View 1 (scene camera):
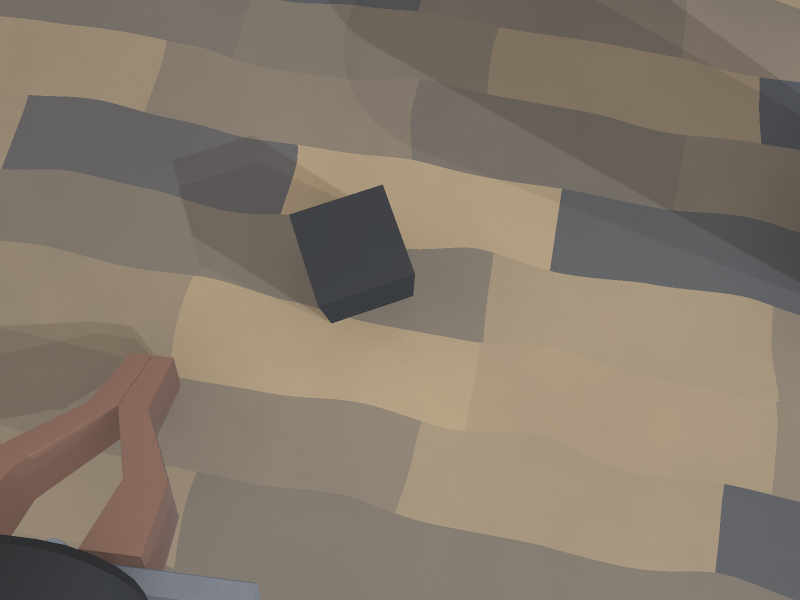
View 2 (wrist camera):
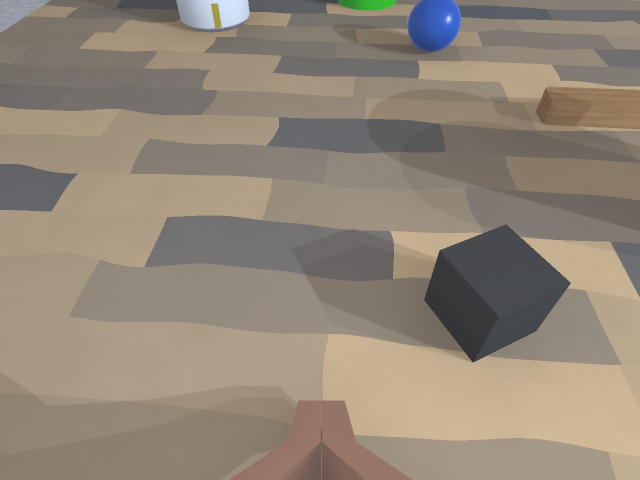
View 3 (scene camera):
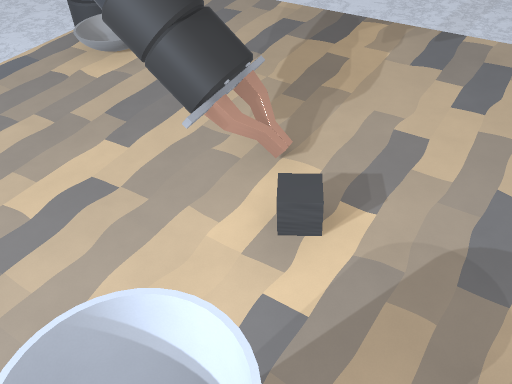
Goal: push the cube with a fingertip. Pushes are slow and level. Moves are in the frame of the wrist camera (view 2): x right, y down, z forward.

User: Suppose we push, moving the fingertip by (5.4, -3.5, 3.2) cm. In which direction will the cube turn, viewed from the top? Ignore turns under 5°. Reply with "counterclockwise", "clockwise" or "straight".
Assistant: clockwise
